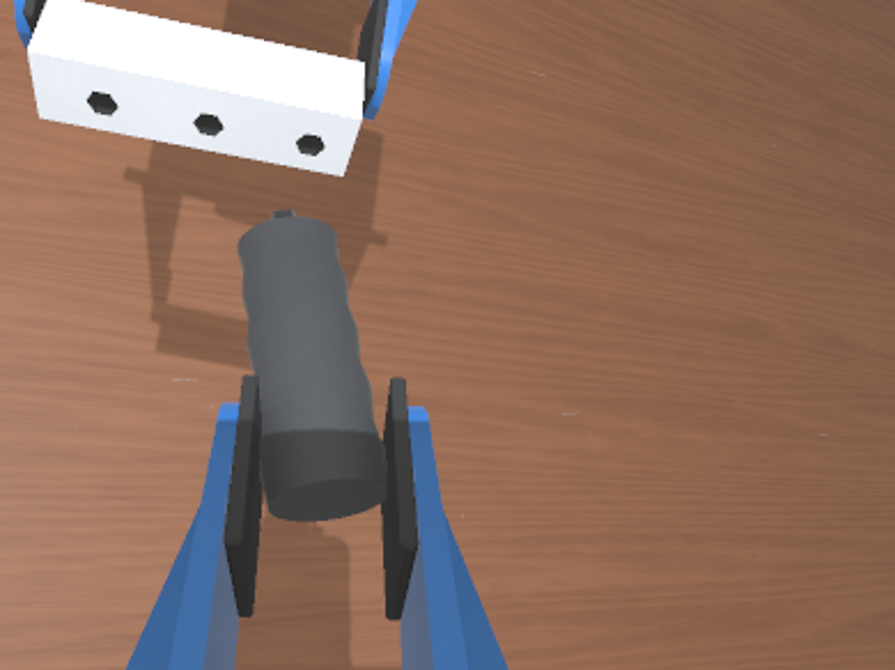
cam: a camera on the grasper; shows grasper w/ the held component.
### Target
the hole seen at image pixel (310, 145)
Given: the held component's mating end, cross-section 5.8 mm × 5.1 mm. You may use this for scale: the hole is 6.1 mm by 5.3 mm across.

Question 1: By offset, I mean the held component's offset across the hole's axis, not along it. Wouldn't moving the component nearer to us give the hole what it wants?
No

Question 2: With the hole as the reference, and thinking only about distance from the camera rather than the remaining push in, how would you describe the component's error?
Closer to the camera than the target

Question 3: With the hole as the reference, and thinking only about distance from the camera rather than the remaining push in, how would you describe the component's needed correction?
Further from the camera

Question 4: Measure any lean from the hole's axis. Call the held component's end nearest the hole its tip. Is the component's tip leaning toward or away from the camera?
It's leaning away from the camera.

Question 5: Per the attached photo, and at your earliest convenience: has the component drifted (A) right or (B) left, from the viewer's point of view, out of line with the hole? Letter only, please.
B

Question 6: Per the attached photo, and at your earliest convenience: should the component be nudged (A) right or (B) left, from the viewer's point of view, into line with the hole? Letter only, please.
A

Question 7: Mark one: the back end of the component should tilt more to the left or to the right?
left

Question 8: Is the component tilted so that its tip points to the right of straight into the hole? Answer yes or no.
no

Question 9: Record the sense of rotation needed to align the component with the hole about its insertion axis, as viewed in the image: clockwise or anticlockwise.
clockwise

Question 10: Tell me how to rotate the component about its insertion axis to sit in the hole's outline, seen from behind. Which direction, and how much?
Clockwise, 13 degrees
